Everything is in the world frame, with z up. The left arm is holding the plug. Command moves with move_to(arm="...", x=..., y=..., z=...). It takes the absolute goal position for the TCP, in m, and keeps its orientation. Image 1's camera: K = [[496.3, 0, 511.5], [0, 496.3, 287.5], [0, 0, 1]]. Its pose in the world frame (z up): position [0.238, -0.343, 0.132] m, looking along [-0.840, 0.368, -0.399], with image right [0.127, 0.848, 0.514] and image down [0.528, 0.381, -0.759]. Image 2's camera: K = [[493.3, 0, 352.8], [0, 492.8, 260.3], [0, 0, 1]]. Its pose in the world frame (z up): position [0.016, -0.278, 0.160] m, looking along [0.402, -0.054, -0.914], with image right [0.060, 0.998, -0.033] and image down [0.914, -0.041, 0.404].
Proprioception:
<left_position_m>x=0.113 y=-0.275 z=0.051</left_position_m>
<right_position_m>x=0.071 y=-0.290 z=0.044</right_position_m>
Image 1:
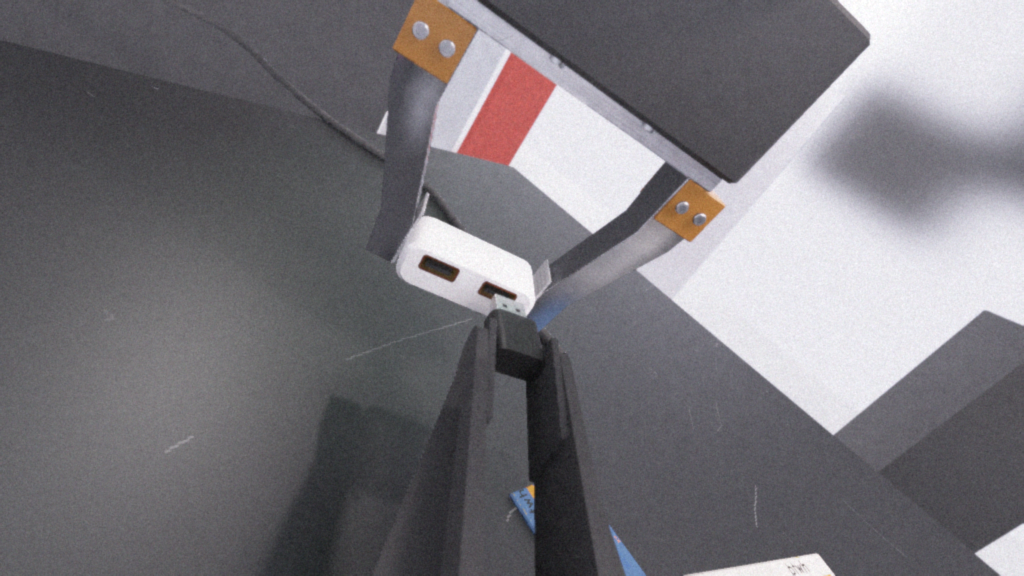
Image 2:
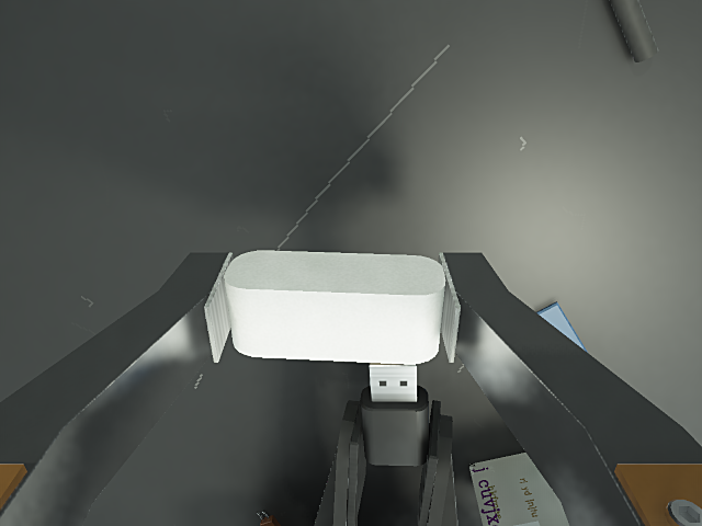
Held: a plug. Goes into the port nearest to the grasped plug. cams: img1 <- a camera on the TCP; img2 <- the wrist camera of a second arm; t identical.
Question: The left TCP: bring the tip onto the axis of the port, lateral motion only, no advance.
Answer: move_to(arm="left", x=0.113, y=-0.279, z=0.051)
